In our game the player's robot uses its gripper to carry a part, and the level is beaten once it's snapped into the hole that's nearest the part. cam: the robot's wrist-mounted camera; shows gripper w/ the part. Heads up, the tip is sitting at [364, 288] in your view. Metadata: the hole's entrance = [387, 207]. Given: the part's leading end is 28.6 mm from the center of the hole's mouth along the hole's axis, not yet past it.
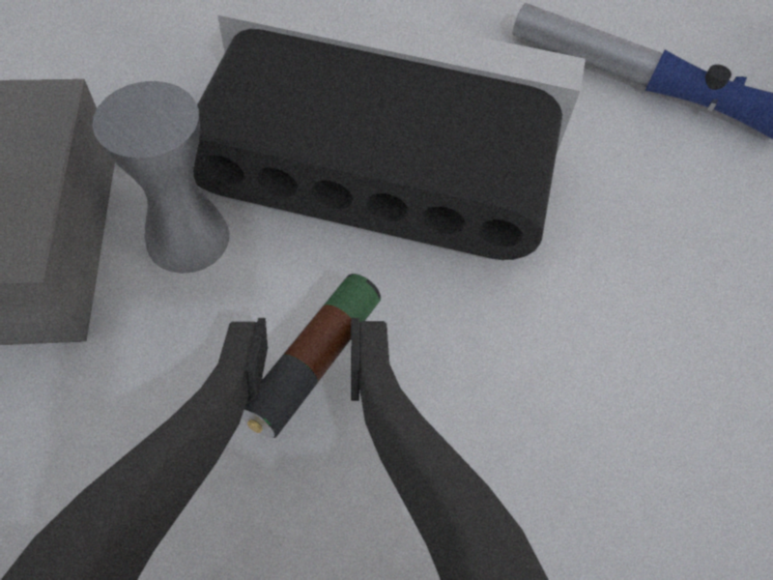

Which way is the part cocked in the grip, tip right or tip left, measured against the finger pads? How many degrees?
33° right
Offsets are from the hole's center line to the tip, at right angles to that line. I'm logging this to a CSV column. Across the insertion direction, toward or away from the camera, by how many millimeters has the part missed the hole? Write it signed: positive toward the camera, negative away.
4
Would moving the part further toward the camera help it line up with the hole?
No
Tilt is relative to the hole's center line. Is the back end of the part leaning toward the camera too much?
Yes
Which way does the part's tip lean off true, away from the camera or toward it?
Away
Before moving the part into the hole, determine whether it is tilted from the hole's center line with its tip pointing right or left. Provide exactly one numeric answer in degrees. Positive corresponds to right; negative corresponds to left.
18
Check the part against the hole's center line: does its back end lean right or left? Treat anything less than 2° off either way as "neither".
Left
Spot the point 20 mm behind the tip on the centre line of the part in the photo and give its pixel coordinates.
[318, 345]
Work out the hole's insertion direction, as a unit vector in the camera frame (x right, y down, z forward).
[0.24, -0.83, 0.50]
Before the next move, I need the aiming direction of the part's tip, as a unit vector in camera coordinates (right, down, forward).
[0.52, -0.68, 0.52]
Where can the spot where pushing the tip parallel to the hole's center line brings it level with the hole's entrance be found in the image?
[391, 200]
